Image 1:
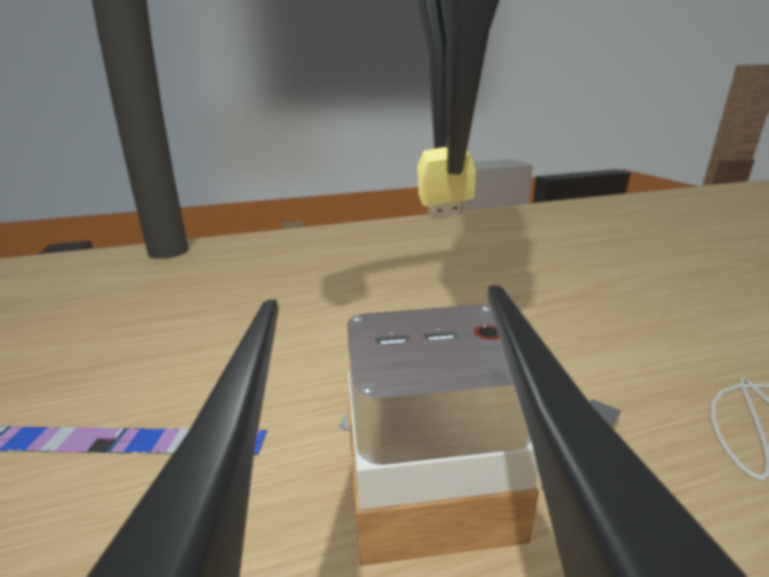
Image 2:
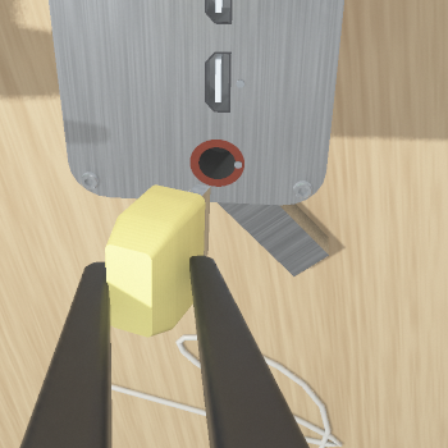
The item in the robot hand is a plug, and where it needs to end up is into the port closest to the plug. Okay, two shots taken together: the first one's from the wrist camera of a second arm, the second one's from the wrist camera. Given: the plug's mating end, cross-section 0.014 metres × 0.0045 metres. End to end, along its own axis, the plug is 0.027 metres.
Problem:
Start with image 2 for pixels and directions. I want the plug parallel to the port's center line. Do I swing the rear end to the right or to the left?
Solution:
right

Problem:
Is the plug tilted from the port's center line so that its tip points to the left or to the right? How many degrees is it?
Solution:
right, 19°

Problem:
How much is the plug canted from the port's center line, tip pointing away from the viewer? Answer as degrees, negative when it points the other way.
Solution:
4

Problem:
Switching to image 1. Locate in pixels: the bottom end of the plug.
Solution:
(445, 215)

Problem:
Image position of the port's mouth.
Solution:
(441, 336)

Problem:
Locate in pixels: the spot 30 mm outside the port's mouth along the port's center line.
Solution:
(443, 276)

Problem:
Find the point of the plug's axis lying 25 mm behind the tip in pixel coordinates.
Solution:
(446, 159)

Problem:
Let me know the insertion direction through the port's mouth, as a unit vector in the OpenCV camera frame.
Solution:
[0.02, 0.90, 0.43]

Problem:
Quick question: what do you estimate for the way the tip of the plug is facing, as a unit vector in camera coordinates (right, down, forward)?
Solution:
[0.09, 0.71, 0.70]

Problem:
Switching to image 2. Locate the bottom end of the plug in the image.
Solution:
(198, 218)

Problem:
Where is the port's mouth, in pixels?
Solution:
(217, 82)

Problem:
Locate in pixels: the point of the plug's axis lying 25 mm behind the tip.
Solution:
(135, 284)

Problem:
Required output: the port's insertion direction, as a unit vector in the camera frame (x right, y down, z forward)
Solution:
[0.14, -0.60, 0.78]

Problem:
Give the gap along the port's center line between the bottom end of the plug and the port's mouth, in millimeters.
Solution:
56.9 mm

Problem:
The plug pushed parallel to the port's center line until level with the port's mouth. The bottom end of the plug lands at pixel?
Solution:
(221, 83)

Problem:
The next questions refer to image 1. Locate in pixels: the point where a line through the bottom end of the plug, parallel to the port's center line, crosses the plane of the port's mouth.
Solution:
(440, 335)

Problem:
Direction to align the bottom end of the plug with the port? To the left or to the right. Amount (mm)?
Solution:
right, 0.2 mm
